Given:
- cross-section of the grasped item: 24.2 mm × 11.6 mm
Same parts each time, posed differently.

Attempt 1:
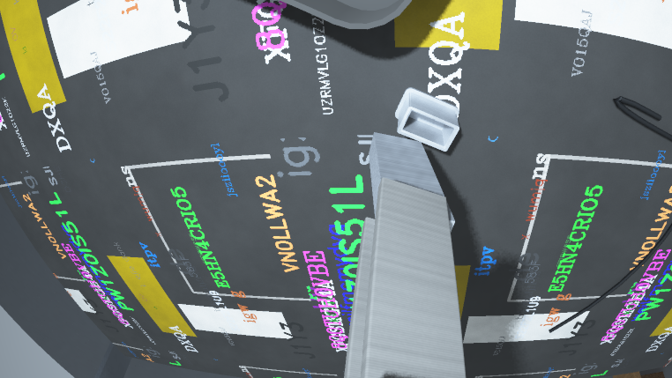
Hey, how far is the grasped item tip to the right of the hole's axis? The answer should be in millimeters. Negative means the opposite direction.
-17.2
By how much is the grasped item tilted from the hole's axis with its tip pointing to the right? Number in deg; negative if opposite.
-8
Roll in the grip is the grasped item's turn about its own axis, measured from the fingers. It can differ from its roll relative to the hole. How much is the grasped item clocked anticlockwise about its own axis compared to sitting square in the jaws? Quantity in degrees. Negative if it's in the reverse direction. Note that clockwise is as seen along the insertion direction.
5
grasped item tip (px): (394, 147)
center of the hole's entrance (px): (428, 129)

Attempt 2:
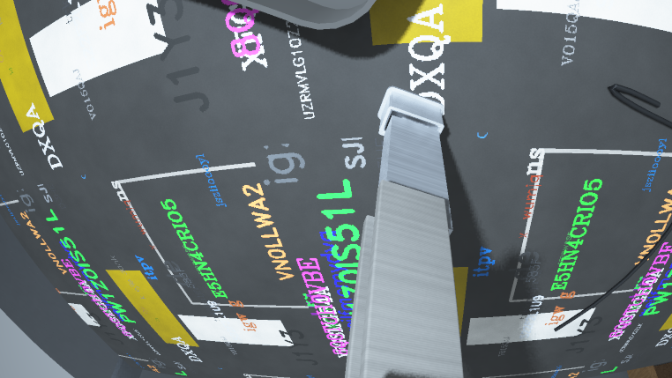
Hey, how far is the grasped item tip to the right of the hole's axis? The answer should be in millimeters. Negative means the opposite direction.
0.0
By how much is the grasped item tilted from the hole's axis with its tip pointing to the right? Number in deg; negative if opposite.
0
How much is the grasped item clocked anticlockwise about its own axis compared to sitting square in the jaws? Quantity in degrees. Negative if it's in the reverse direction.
0
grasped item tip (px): (411, 132)
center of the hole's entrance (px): (411, 129)

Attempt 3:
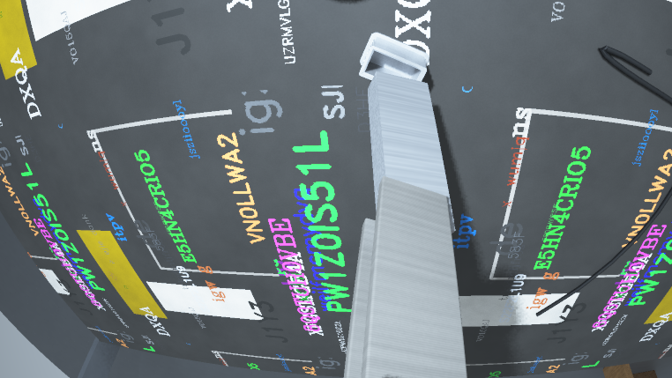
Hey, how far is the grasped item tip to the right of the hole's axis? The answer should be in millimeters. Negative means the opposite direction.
2.8
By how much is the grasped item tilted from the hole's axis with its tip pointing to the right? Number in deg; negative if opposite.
-9
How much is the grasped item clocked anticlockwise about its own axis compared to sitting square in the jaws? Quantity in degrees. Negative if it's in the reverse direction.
2
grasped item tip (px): (397, 86)
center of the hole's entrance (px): (392, 71)

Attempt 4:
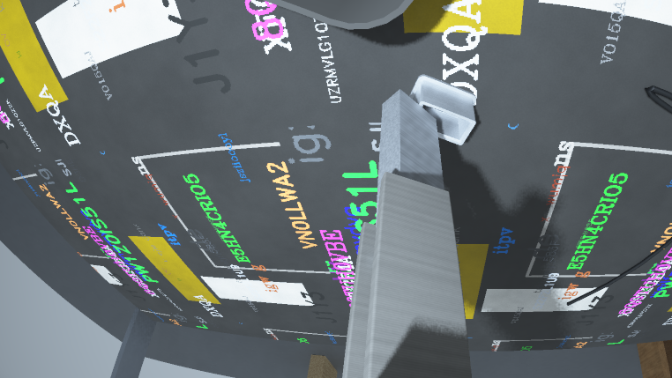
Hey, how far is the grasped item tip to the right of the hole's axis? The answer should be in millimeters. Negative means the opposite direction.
-15.8
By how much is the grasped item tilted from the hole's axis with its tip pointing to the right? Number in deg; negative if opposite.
-4
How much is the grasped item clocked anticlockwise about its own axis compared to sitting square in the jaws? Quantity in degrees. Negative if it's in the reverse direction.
-24
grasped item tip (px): (409, 111)
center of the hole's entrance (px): (442, 124)

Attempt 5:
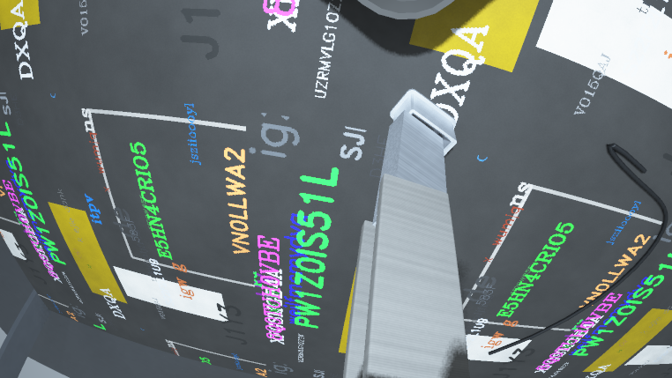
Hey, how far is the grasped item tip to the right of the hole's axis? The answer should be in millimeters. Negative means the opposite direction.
-4.1
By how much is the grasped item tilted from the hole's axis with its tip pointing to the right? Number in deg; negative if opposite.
2
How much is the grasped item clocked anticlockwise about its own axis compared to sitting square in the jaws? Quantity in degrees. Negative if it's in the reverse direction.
-18
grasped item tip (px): (416, 132)
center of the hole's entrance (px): (425, 137)

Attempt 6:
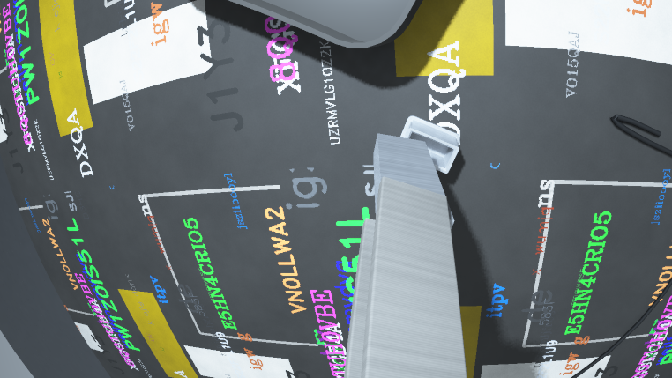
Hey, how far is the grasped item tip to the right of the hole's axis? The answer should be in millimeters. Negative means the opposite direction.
-15.6
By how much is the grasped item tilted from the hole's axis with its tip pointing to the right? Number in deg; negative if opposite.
-9
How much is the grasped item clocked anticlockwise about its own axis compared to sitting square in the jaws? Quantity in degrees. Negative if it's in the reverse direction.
8
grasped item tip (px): (399, 147)
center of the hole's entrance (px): (428, 151)

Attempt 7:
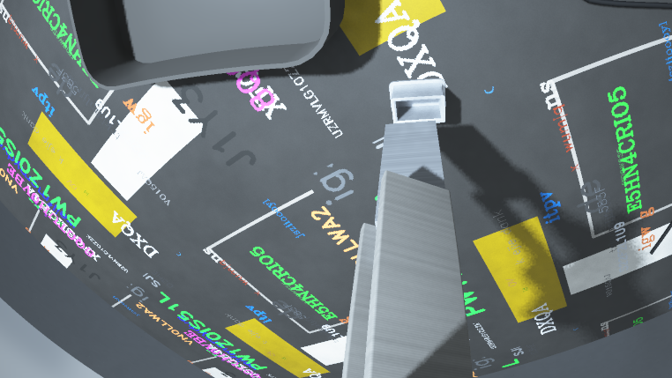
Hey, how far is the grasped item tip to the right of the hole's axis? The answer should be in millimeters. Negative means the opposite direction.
-4.3
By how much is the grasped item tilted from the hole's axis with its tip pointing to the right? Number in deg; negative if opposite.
0
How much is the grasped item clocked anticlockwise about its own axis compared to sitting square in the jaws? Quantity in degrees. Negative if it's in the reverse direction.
26
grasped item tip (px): (411, 132)
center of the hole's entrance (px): (418, 110)
